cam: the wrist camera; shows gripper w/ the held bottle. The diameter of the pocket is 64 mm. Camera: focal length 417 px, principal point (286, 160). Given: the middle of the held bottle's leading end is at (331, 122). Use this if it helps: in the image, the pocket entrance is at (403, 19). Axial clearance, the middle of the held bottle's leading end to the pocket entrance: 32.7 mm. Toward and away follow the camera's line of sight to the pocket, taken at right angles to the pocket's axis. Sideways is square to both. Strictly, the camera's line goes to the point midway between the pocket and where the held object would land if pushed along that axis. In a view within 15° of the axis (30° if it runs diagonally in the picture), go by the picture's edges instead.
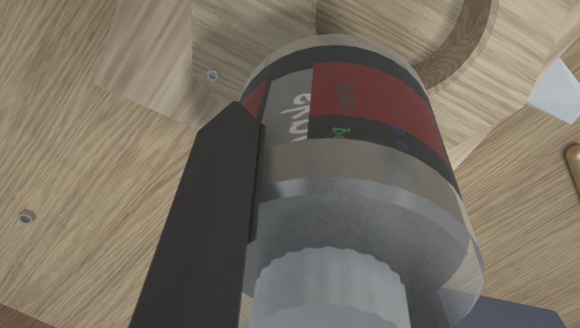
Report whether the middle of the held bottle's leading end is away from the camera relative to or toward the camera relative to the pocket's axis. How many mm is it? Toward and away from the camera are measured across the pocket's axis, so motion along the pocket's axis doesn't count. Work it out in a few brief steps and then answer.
Leading end at (331, 122), pocket at (403, 19)
Gap along the axis ≈ 32.7 mm
Pushed straight in, it lands at (323, 82)
Its miss has a component of 20.2 px away from the camera
Scale that way ≈ 2.47 px/mm
Offset = 20.2 / 2.47 = 8.2 mm
So: away, 8.2 mm
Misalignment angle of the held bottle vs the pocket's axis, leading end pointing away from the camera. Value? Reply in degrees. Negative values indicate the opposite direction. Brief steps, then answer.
Leading end at (331, 122)
50 mm back along its center line: (329, 237)
If it were straight, that would be at (351, 224)
The difference has a component of 5.5 px away from the camera
At about 3.28 px/mm, that's 5.5 / 3.28 = 1.7 mm
Its back end leans asin(1.7 / 50) = 2° that way, so its leading end points toward the camera
So: -2
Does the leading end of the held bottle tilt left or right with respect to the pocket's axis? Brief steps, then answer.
Leading end at (331, 122)
50 mm back along its center line: (329, 237)
If it were straight, that would be at (351, 224)
The difference has a component of 26.5 px left
At about 4.17 px/mm, that's 26.5 / 4.17 = 6.4 mm
Its back end leans asin(6.4 / 50) = 7° that way, so its leading end points right
So: right
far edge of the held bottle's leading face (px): (365, 181)
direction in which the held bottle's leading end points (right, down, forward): [0.09, -0.62, 0.78]
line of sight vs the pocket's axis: 21°
